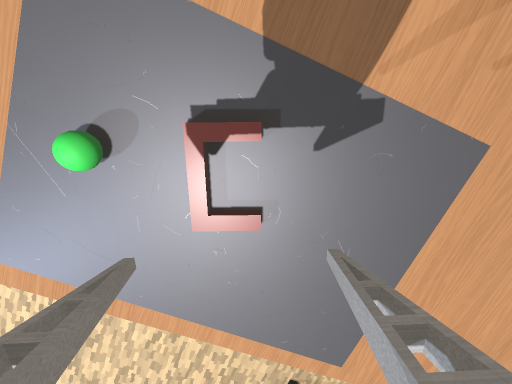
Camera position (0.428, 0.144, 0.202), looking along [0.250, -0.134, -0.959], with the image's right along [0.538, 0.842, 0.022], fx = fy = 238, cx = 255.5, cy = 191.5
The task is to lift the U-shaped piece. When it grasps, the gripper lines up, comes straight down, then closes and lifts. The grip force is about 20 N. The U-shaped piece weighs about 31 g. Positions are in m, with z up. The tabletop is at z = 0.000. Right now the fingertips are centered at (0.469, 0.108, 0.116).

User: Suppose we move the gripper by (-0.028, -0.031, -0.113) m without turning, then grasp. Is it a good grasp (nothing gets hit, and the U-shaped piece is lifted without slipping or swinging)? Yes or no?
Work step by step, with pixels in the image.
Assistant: Open fingertips: (146, 180) and (238, 176)
Their height above the table: 0.004 m
Way in: clear.
The fingers overlap it by 0.009 m from their tips.
Width at the pads: 0.014 m
Once gripped, the pads press on it head-on.
Weight: about 31 g
Center of mass: (216, 178), 0.015 m horizontally from the middle of where it's gripped
The pads can hold that.
Answer: Yes

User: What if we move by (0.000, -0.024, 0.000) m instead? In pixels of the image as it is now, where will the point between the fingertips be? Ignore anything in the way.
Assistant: (184, 286)

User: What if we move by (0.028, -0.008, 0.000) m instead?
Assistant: (253, 314)
